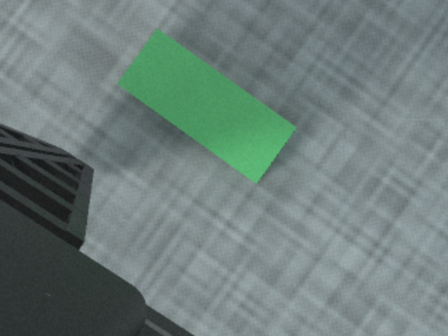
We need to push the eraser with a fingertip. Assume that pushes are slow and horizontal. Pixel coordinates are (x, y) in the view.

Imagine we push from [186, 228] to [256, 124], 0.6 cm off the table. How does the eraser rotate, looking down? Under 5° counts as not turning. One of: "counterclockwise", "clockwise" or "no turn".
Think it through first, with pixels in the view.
In the view, it goes mostly up.
The center of mass is at [209, 106].
The push's line passes right of the center of mass.
Pushing up, right of the center of mass, turns it counterclockwise.
Answer: counterclockwise
